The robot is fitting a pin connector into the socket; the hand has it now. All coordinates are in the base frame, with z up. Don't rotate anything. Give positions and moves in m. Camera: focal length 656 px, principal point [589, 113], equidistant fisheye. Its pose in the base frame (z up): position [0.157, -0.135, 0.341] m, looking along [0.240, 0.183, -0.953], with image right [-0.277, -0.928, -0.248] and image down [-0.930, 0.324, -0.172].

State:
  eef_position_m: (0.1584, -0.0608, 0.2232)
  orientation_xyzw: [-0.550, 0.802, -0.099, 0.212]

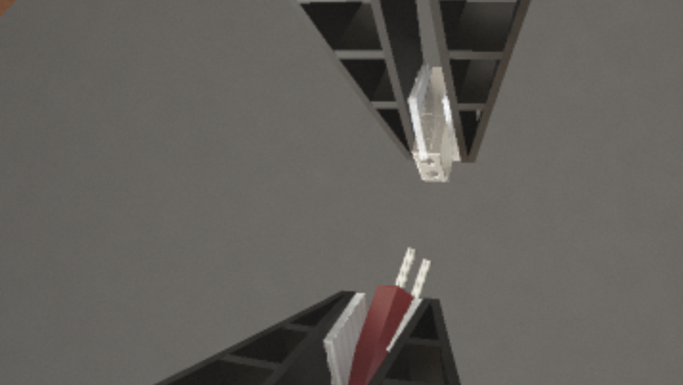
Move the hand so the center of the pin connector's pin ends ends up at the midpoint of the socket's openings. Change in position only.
(0.0187, -0.0049, -0.0053)
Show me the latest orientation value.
[-0.550, 0.802, -0.099, 0.212]
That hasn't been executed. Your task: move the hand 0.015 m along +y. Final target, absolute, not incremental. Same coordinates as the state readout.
(0.1584, -0.0458, 0.2232)
